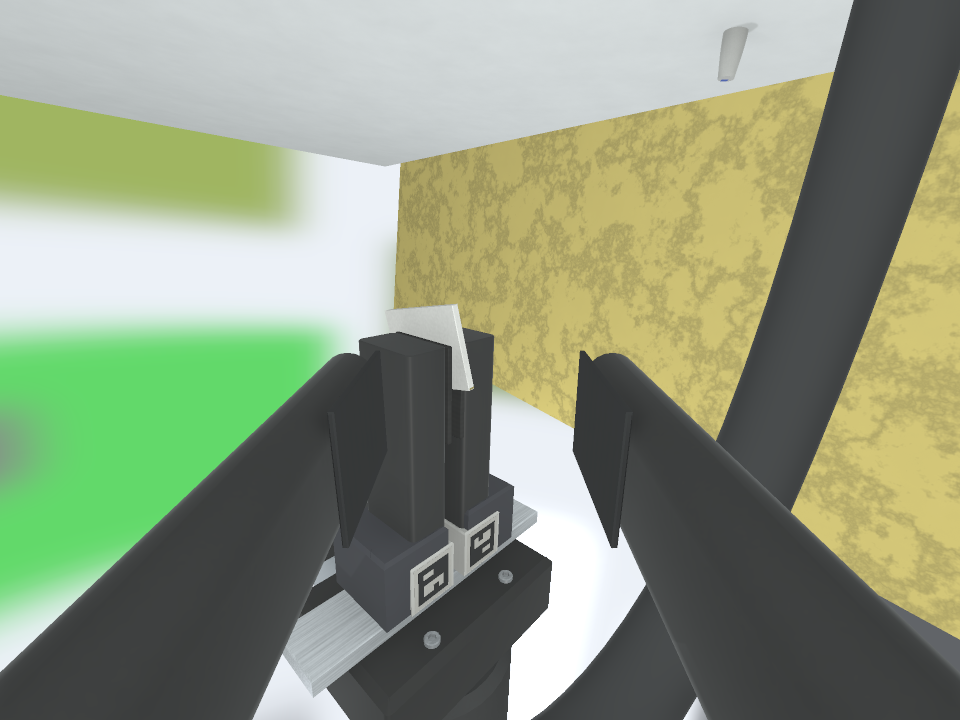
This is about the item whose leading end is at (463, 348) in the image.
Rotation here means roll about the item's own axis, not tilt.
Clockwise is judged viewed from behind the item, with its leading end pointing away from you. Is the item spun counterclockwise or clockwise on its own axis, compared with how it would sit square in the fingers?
clockwise
